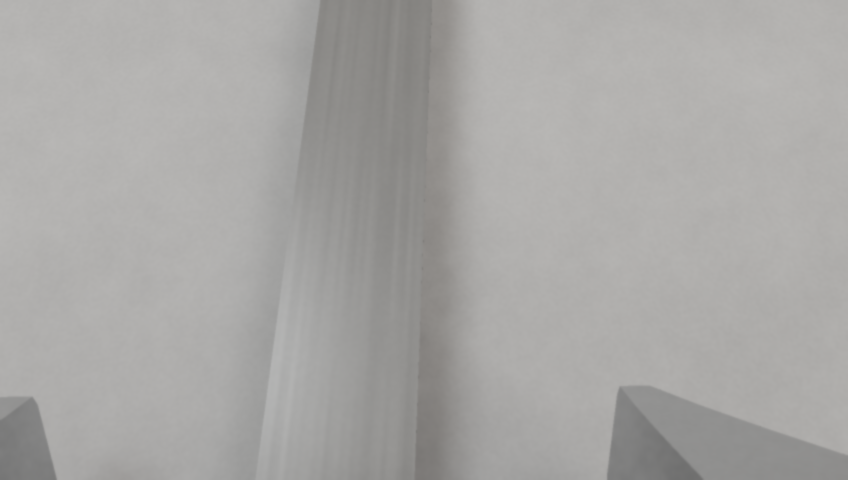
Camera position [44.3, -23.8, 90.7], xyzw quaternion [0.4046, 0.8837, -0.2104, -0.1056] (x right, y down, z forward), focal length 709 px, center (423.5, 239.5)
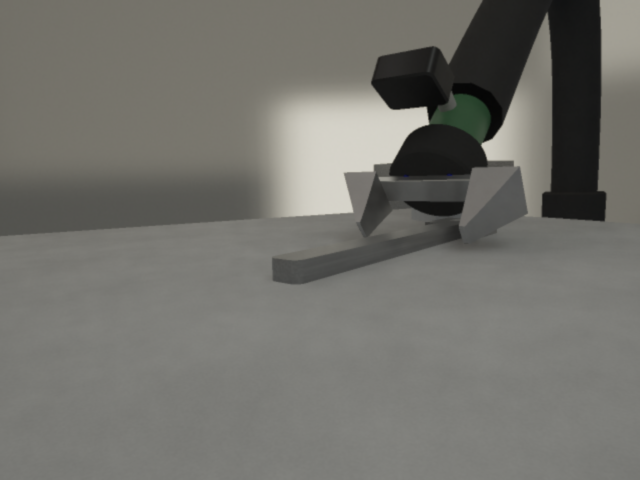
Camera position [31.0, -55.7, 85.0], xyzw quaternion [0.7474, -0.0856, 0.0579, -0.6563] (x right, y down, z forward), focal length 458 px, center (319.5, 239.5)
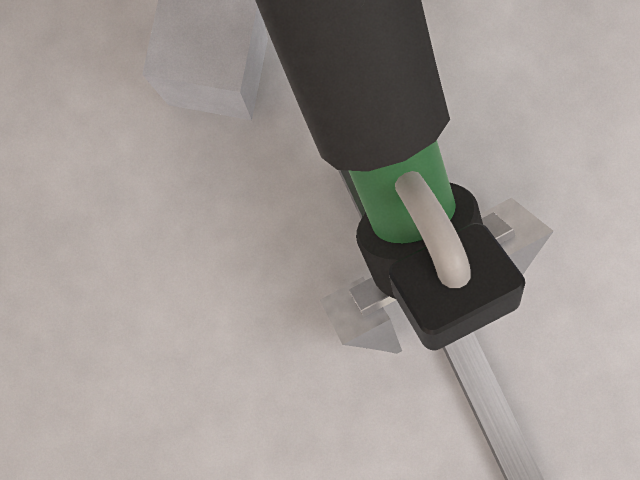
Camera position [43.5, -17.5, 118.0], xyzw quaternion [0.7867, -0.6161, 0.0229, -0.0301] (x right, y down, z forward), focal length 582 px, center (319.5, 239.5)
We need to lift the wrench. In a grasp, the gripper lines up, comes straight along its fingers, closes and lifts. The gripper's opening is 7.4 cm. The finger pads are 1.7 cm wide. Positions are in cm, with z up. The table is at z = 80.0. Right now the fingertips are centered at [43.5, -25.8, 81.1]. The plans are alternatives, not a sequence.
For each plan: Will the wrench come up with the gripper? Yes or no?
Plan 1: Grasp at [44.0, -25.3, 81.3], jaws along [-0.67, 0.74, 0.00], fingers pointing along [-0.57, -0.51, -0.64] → Yes
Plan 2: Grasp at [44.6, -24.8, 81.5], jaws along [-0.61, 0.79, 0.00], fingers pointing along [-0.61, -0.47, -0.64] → Yes
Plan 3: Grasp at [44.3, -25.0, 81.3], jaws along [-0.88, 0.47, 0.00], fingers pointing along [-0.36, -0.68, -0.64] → No
